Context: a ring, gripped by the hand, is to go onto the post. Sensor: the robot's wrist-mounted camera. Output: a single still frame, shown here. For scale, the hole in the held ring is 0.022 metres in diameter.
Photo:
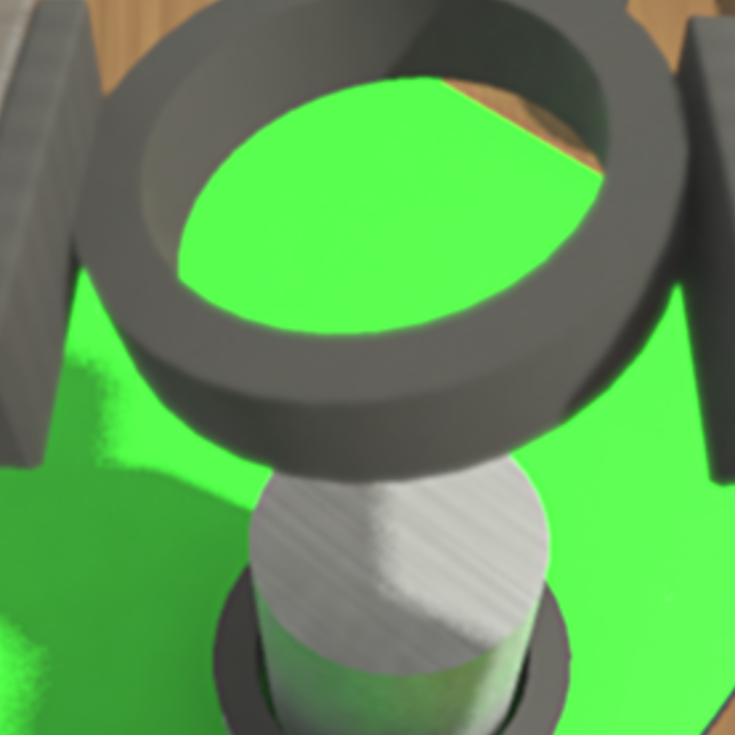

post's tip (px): (399, 537)
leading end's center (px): (393, 232)
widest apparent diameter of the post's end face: 300 px
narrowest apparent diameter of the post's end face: 261 px
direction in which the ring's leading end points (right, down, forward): [0.14, 0.72, 0.68]
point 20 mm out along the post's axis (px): (409, 369)
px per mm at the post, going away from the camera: 13.2
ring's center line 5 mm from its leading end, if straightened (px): (396, 163)
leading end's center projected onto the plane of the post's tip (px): (383, 513)

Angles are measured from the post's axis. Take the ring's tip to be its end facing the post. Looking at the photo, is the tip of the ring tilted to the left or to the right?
To the right.

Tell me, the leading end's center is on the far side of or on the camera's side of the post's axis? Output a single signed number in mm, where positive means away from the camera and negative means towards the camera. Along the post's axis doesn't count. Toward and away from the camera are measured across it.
2

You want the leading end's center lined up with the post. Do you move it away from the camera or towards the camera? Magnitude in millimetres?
towards, 2 mm
